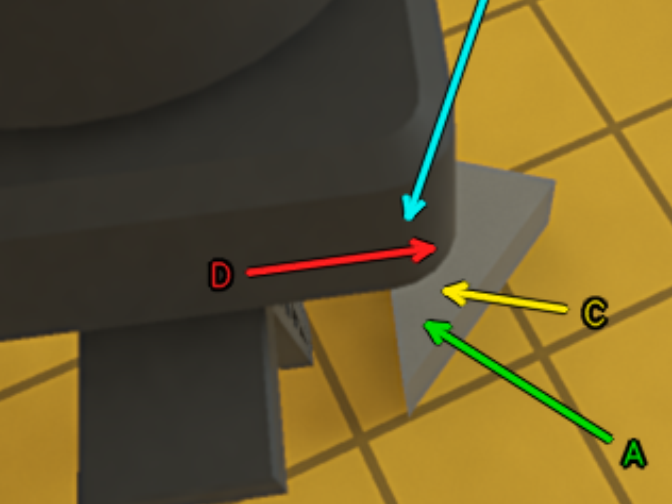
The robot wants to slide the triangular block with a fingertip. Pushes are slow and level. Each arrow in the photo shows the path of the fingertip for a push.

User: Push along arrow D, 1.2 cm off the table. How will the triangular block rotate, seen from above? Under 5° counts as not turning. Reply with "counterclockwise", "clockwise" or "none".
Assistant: none
